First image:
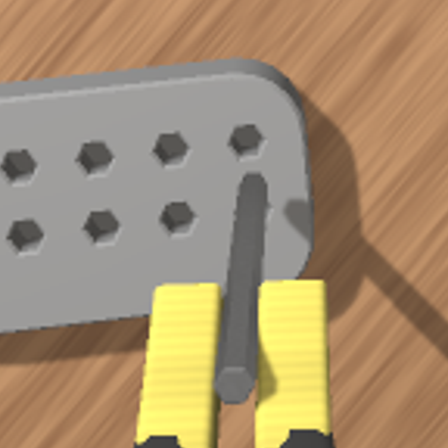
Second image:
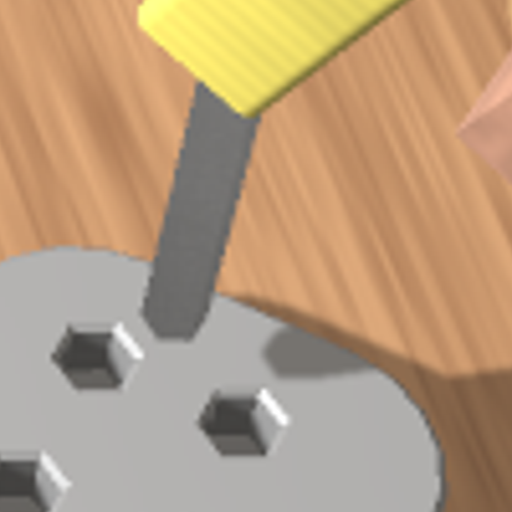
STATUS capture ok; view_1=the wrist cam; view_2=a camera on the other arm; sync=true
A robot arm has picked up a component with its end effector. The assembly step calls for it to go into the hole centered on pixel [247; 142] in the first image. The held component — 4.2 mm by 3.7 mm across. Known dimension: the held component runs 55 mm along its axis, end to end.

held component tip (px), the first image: (253, 184)
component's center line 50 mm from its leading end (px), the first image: (236, 361)
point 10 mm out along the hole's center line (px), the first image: (244, 166)
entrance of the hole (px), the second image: (97, 356)
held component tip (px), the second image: (173, 318)
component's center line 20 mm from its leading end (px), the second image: (220, 134)
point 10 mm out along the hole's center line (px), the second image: (117, 271)
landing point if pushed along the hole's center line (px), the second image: (159, 373)
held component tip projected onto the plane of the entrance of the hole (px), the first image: (254, 168)
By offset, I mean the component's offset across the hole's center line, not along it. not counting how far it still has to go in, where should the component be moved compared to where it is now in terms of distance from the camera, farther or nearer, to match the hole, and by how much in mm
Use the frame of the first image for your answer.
nearer, 3.8 mm
